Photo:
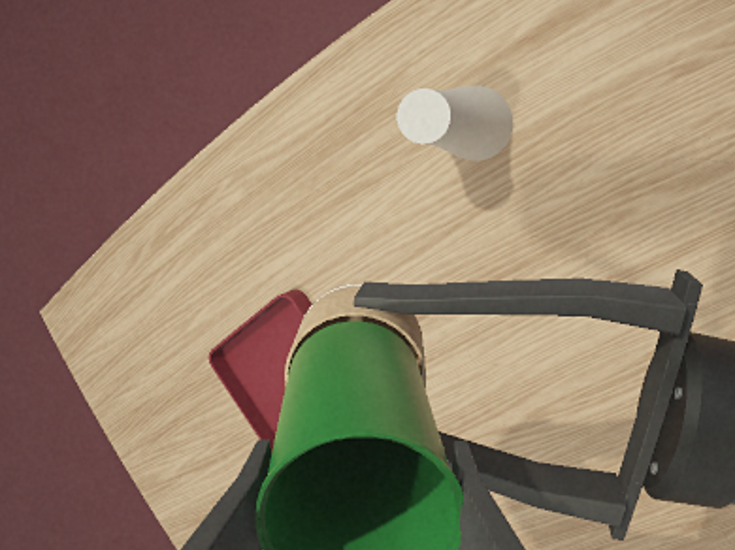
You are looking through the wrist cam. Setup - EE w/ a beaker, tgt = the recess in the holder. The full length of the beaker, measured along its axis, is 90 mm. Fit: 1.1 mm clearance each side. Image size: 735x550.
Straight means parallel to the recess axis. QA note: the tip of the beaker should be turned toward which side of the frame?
Right
